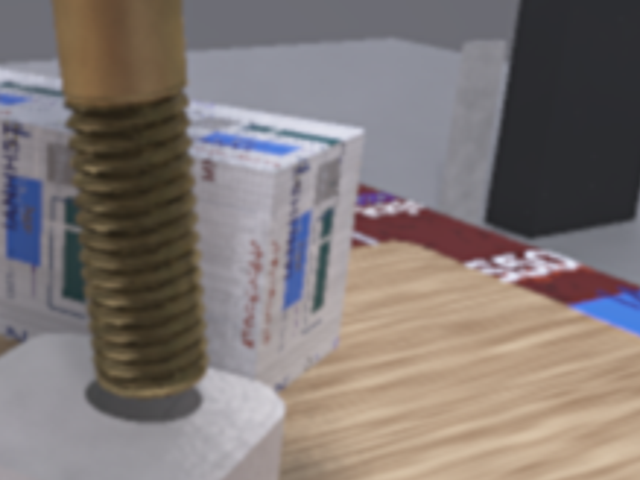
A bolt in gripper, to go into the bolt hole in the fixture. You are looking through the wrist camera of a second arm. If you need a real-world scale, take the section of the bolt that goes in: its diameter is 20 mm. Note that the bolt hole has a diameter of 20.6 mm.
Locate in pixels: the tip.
(151, 372)
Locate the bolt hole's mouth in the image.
(143, 395)
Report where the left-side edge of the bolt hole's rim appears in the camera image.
(84, 391)
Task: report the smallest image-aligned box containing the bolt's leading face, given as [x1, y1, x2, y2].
[99, 348, 205, 399]
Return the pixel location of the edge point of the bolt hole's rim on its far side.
(145, 371)
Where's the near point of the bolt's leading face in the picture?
(150, 398)
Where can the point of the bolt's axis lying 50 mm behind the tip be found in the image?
(124, 85)
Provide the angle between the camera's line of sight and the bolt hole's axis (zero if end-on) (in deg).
64°
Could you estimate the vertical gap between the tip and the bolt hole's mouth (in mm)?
5.7 mm
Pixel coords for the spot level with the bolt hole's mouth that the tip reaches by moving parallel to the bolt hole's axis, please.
(149, 402)
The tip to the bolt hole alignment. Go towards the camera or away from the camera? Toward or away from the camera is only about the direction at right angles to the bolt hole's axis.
away
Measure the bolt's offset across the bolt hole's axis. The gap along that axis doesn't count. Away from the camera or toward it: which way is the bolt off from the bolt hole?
toward
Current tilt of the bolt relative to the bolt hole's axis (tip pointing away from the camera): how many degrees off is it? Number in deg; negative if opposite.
4
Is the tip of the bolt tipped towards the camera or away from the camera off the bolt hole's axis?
away
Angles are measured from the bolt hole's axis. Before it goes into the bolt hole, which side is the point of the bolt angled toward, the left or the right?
It's angled toward the right.
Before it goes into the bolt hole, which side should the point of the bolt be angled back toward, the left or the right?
It should be angled back toward the left.
